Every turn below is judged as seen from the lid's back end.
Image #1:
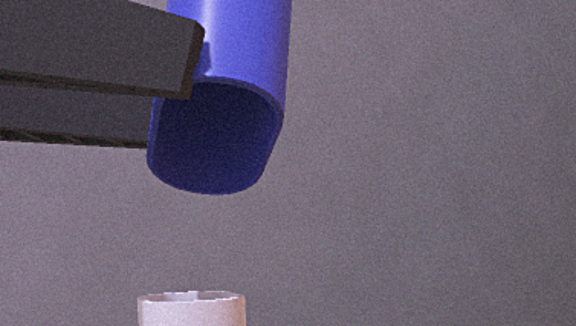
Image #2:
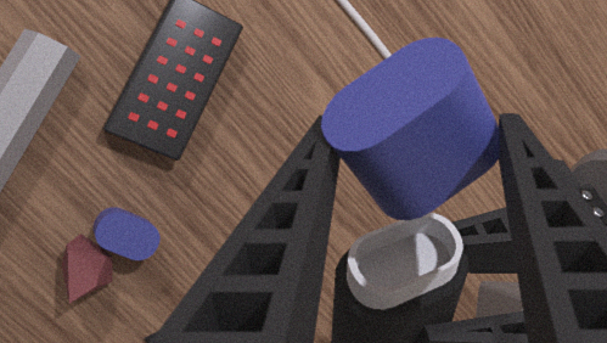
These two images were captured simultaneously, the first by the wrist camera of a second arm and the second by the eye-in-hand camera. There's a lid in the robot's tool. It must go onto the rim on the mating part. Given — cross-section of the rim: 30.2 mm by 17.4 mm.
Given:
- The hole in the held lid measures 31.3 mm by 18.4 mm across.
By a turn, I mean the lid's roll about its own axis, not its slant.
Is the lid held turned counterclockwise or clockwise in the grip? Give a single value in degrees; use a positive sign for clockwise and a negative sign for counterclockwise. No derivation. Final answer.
-28
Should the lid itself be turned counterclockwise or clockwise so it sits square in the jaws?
clockwise
